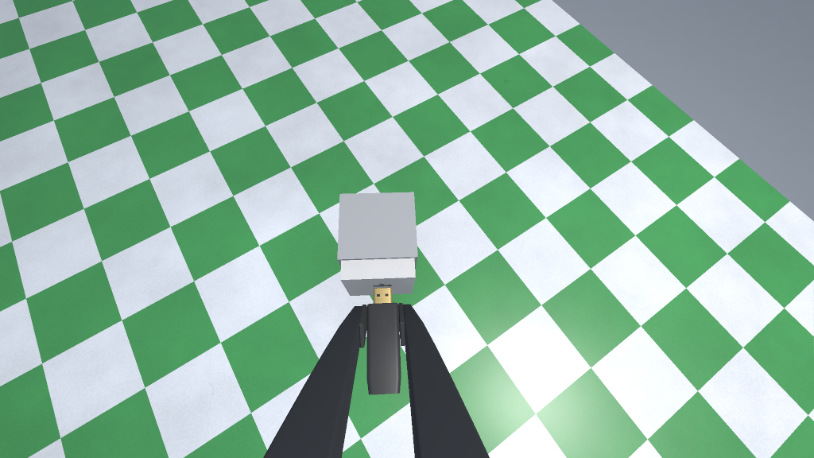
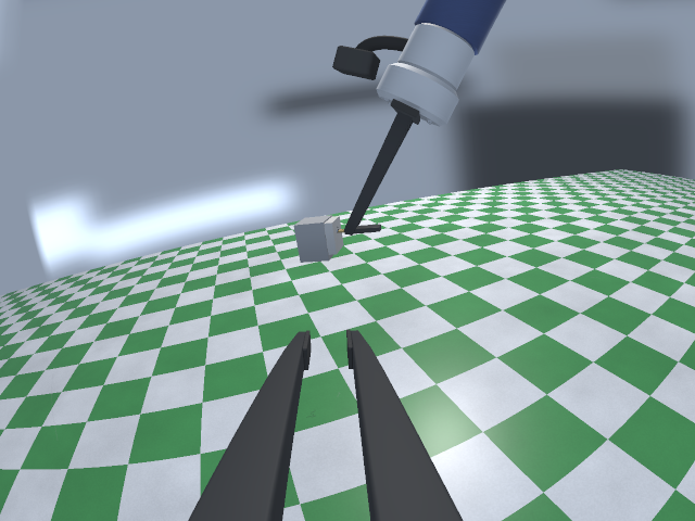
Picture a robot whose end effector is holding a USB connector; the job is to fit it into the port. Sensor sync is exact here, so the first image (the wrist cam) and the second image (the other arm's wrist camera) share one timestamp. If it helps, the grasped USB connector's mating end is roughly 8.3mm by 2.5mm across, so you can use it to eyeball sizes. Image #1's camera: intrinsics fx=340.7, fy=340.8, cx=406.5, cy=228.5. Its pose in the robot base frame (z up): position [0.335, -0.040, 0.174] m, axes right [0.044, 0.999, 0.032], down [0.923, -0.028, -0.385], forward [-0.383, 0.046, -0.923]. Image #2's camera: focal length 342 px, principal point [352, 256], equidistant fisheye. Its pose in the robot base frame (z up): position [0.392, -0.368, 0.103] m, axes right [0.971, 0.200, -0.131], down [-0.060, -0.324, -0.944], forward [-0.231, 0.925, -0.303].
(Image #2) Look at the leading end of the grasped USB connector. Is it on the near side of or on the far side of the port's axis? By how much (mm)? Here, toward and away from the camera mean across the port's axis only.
0.0 mm
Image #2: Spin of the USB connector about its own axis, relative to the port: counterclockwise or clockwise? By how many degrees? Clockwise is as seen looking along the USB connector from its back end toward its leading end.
Can't tell exactly from this view: probably between 5° clockwise and 26° counterclockwise. I'd look again from closer, or from another side.
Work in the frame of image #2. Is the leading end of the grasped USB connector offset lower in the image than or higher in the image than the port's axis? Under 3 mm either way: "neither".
neither
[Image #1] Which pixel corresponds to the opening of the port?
[382, 285]
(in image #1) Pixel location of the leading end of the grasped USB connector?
[382, 288]
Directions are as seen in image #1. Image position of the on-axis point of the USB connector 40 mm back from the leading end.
[384, 387]
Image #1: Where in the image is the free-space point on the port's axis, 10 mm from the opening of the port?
[382, 308]
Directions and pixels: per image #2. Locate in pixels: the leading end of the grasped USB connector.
[339, 231]
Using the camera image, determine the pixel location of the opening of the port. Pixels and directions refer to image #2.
[338, 231]
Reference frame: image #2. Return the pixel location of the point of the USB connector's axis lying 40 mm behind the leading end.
[378, 228]
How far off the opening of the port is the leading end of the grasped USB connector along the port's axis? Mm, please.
1.1 mm
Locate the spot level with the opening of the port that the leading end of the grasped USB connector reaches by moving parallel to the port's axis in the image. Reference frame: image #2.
[338, 231]
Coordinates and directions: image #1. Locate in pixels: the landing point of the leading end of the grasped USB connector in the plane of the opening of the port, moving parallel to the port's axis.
[382, 285]
